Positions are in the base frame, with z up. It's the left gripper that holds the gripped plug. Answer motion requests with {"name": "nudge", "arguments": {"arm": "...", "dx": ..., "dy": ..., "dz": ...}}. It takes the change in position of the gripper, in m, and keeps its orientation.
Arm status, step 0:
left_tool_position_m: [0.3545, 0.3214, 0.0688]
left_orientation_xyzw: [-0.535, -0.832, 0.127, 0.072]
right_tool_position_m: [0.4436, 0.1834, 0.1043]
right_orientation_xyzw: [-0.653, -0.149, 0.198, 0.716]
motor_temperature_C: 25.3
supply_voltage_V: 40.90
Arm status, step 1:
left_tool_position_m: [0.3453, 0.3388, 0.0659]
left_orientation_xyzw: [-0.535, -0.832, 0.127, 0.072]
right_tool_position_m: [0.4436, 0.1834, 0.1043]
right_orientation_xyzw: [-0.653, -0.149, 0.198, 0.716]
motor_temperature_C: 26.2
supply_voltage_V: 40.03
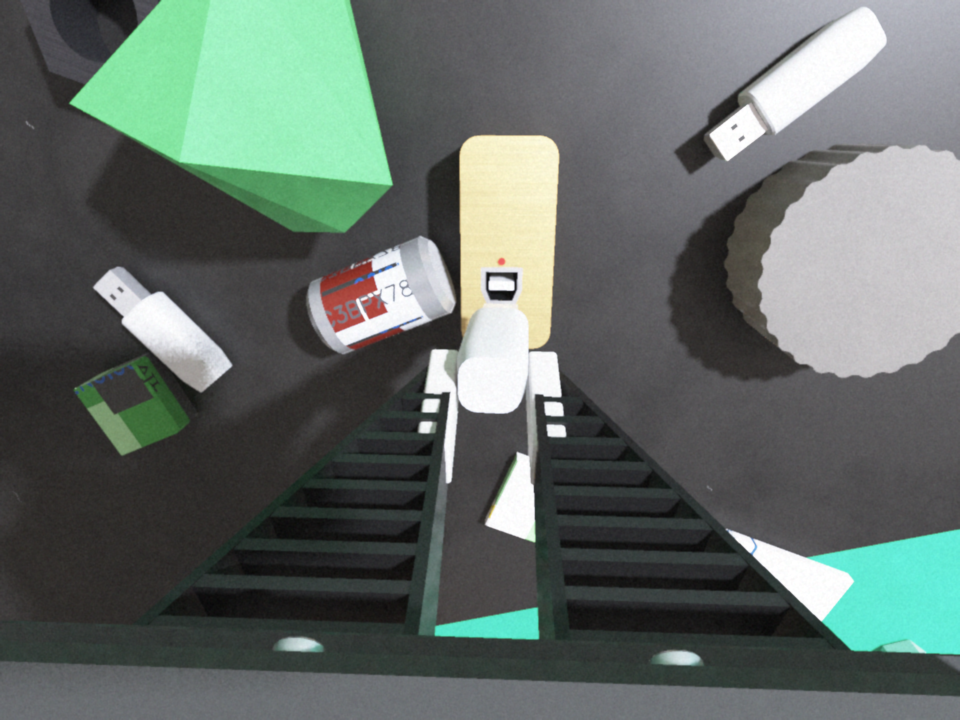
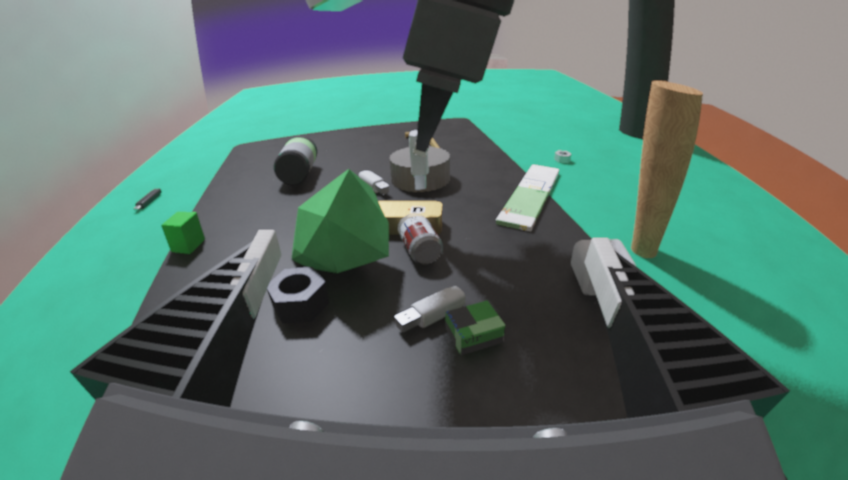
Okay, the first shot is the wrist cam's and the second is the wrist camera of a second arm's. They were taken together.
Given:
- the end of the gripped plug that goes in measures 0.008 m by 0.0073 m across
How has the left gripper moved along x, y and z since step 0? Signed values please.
[-0.0092, 0.0174, -0.0029]
